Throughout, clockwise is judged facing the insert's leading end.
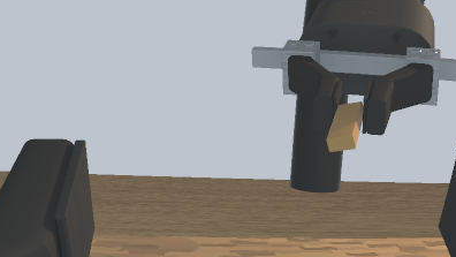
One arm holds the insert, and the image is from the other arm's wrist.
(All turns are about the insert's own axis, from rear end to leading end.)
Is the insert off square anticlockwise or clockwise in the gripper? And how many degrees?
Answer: anticlockwise, 14.1 deg
